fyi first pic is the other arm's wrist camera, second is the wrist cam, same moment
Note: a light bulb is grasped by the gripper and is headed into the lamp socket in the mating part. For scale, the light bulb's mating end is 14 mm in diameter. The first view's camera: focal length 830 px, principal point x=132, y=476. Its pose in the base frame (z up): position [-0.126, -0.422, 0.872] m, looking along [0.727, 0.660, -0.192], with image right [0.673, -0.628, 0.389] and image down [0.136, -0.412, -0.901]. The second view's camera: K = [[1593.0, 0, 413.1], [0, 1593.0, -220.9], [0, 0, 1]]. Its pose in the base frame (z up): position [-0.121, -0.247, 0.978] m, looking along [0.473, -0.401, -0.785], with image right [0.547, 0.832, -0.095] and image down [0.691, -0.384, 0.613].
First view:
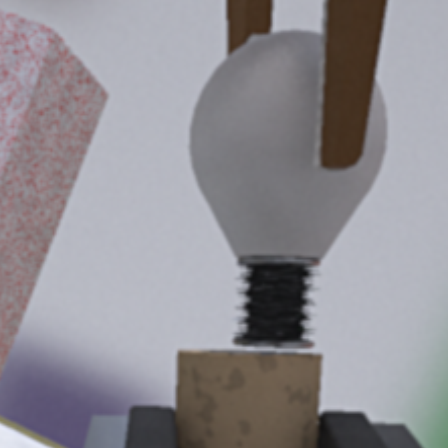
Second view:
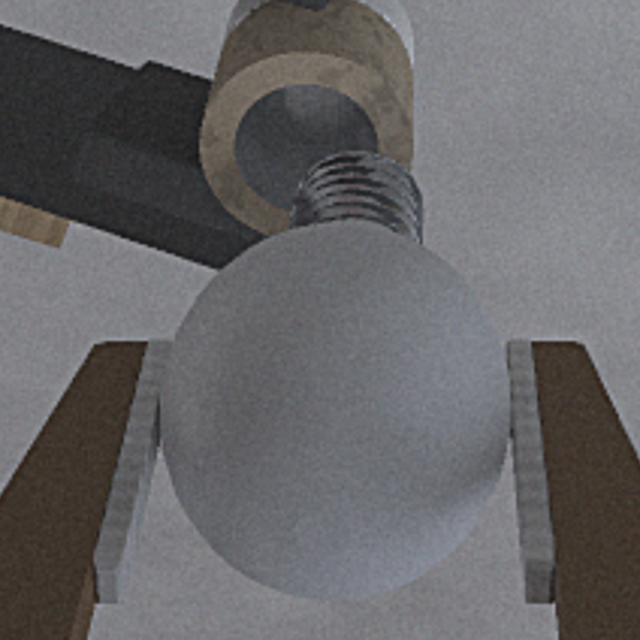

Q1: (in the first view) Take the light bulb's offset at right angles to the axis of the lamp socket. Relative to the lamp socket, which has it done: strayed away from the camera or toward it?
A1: away
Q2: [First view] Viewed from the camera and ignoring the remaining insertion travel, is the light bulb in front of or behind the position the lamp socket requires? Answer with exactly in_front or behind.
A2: behind
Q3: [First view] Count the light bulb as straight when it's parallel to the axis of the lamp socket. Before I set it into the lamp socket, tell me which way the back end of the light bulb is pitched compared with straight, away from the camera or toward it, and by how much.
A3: Toward the camera by 1.5°
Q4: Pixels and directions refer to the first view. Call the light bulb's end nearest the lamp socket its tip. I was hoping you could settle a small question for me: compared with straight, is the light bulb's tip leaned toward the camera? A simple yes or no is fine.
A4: No
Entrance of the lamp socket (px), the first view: x=249, y=352
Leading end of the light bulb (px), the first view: x=272, y=346
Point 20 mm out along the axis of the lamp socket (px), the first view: x=255, y=219
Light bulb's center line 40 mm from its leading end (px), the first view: x=290, y=84
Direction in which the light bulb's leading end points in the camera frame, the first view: [-0.03, 0.98, 0.21]
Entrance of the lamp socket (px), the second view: x=306, y=149
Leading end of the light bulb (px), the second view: x=359, y=203
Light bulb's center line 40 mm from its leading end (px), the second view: x=329, y=470
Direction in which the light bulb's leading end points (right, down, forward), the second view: [0.03, -0.30, 0.95]
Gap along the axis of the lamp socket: 1 mm
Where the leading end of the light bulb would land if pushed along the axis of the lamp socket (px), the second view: x=359, y=198
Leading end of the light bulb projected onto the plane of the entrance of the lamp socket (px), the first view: x=272, y=351
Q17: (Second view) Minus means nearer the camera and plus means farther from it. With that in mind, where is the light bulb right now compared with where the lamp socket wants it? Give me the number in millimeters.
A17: +5 mm
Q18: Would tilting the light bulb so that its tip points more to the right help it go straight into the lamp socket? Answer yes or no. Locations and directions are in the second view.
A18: no
